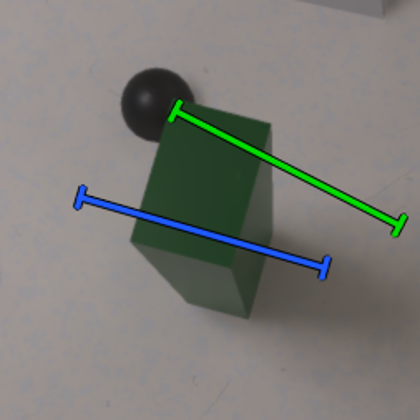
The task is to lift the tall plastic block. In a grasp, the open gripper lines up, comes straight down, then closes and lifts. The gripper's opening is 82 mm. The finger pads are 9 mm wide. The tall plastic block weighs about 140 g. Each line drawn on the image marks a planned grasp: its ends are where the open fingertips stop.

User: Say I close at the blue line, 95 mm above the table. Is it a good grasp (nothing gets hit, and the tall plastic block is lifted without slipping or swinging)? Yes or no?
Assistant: Yes
